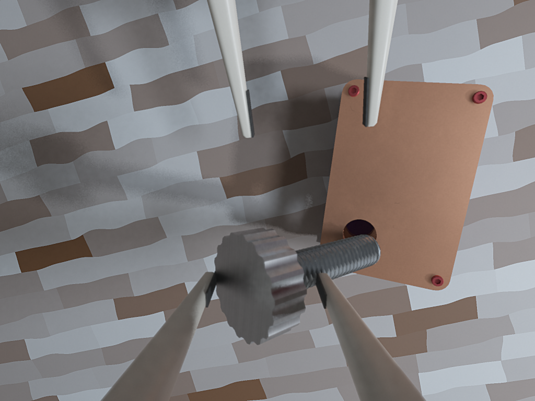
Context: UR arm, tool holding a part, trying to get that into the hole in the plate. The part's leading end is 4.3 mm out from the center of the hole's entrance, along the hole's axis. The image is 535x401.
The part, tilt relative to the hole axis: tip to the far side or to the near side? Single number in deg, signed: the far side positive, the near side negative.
+3
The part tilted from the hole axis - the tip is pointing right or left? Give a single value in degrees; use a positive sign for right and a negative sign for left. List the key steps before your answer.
Tip at [367, 249]
50 mm back along its center line: [293, 271]
If it were straight, that would be at [368, 295]
The difference has a component of 77.7 px left
At about 2.75 px/mm, that's 77.7 / 2.75 = 28.3 mm
Its tail end leans asin(28.3 / 50) = 34° that way, so its tip points right
Answer: +34
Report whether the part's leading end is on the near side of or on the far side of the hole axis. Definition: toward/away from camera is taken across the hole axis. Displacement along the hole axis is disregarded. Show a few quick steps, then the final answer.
Tip at [367, 249], hole at [359, 235]
Gap along the axis ≈ 4.3 mm
Pushed straight in, it lands at [367, 247]
Its miss has a component of 11.7 px to the far side
Scale that way ≈ 1.88 px/mm
Offset = 11.7 / 1.88 = 6.2 mm
Answer: Far side
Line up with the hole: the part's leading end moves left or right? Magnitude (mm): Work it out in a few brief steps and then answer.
Tip at [367, 249], hole at [359, 235]
Gap along the axis ≈ 4.3 mm
Pushed straight in, it lands at [367, 247]
Its miss has a component of 7.9 px right
Scale that way ≈ 2.05 px/mm
Offset = 7.9 / 2.05 = 3.9 mm
Answer: 3.9 mm left
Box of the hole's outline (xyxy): [342, 219, 376, 250]
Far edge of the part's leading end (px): [366, 263]
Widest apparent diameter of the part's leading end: 30 px
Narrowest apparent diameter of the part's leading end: 24 px
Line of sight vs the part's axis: 36°
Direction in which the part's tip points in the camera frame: [0.79, -0.07, 0.61]
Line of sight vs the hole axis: 15°
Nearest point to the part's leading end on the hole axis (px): [359, 237]
